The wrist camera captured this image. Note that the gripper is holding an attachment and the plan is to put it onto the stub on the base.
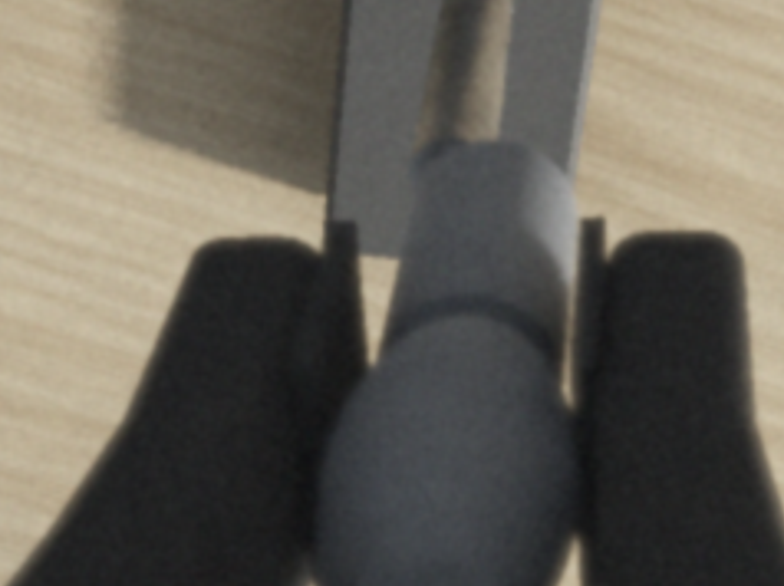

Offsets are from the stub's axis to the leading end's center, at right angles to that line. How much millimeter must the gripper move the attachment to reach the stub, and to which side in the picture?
3.0 mm to the left

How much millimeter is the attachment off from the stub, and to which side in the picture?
3.0 mm to the right

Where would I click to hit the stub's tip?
(451, 174)

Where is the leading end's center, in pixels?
(495, 211)

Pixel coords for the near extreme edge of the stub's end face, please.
(455, 137)

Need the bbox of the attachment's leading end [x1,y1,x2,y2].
[413, 137, 577, 282]

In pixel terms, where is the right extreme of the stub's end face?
(493, 180)

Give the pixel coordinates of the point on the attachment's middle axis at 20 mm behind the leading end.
(468, 382)

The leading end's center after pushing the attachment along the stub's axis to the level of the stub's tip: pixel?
(498, 177)
